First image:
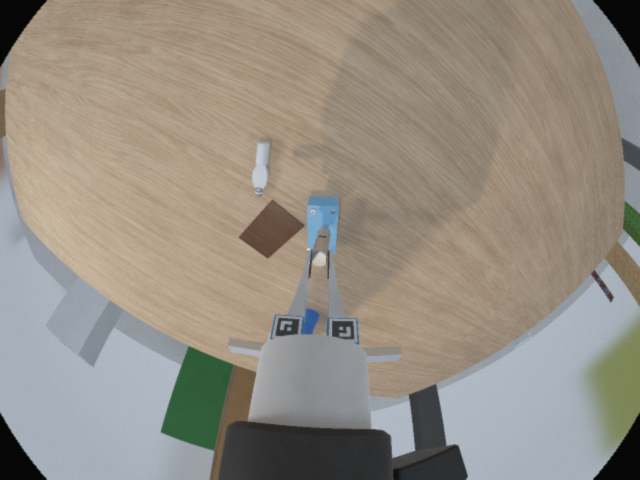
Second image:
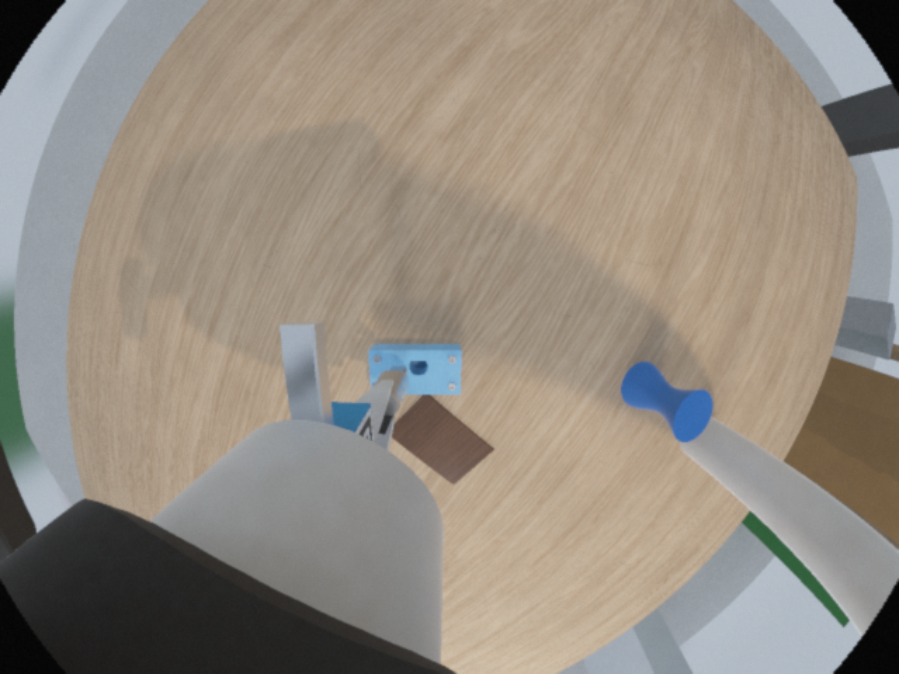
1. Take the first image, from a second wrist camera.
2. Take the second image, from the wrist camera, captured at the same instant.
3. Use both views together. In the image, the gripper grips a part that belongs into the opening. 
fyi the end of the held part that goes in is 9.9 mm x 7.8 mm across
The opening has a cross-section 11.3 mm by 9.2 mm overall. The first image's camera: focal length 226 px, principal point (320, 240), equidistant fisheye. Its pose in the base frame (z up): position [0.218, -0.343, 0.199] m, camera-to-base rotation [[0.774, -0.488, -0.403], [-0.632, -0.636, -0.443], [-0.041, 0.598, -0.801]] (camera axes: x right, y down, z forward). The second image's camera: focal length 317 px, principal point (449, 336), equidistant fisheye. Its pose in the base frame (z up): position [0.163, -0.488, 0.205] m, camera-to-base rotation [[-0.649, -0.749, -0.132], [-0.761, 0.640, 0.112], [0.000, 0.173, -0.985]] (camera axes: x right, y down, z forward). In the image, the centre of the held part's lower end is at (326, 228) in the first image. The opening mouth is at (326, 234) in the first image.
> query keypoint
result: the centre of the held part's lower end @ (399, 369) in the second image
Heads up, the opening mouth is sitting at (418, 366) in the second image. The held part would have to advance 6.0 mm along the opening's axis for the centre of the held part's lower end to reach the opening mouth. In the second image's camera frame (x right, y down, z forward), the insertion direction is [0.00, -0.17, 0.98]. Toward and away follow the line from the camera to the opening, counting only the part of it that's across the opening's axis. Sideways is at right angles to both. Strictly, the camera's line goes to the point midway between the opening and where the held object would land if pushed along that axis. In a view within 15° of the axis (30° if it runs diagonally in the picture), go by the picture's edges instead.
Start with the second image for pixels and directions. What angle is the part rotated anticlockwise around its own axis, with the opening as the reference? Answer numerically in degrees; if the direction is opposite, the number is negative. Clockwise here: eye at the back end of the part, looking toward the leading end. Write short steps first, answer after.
Across its leading end, its midline runs from (391, 369) to (406, 370)
Matched to the opening, that would run from (391, 369) to (406, 370)
So it's rolled about 0°
=> 0

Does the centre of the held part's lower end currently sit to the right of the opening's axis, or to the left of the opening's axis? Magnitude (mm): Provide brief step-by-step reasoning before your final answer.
Leading end at (399, 369), opening at (418, 366)
Gap along the axis ≈ 6.0 mm
Pushed straight in, it lands at (400, 367)
Its miss has a component of 15.8 px to the left
Scale that way ≈ 1.63 px/mm
Offset = 15.8 / 1.63 = 9.7 mm
=> left, 9.7 mm

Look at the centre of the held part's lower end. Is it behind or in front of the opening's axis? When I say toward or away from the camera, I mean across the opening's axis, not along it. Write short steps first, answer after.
The second image: leading end at (399, 369), opening at (418, 366)
The first image: leading end at (326, 228), opening at (326, 234)
Let g be the gap along the axis, d the offset away from the second image's camera, and s the offset to the right in the second image
s ≈ -9.7 mm
In the second image it looks 5.7 mm out along the axis: 0.28 g + 0.96 d + 0.09 s = 5.7
In the first image it looks -5.5 mm out along the axis: 0.58 g - 0.36 d + 0.73 s = -5.5
Solving: g = 5.9 mm, d = 5.1 mm
=> behind

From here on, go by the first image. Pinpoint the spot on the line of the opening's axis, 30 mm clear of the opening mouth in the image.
(325, 253)

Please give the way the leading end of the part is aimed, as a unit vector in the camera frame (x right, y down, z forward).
[0.14, -0.56, 0.82]

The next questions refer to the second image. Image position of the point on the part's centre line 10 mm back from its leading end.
(395, 376)

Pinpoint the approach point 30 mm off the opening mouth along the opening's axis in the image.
(412, 381)

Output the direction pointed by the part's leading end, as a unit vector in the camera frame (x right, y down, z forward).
[0.04, -0.27, 0.96]

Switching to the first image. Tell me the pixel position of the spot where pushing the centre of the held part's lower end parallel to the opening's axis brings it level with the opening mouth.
(326, 224)

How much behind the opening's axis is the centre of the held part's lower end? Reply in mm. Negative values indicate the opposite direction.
-10.9

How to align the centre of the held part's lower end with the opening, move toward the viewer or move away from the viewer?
away
